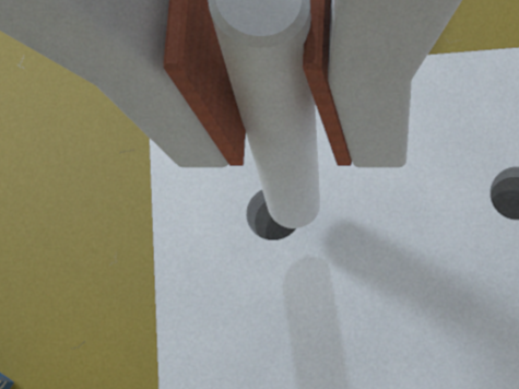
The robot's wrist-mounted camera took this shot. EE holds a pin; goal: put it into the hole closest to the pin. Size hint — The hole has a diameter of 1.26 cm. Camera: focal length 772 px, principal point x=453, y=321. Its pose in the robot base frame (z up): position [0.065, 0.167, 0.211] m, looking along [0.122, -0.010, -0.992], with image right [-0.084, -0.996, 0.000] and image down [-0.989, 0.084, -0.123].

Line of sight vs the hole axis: 19.7°
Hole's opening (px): x=273, y=213
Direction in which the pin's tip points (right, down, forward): [-0.15, 0.13, 0.98]

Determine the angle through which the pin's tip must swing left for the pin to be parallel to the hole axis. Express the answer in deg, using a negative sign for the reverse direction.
-8.9

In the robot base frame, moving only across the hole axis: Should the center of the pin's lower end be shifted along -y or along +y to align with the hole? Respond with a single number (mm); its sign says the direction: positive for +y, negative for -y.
7
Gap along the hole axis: 11 mm
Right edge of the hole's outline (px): x=301, y=213
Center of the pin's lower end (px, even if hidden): x=294, y=204

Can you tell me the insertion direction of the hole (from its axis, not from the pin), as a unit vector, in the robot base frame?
[0.00, 0.00, -1.00]

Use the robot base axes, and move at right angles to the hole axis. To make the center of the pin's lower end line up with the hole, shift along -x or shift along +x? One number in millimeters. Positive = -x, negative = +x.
-1

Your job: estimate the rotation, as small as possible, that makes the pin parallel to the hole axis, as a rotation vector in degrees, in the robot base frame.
[-9, 0, 0]

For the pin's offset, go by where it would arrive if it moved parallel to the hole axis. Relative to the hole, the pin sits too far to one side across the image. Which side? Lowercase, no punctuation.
right
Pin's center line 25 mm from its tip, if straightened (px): x=265, y=166

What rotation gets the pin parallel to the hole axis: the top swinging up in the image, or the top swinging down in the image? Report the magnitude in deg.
0.7° down

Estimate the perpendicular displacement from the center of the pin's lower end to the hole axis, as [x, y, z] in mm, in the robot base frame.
[1.4, 6.7, 0.0]
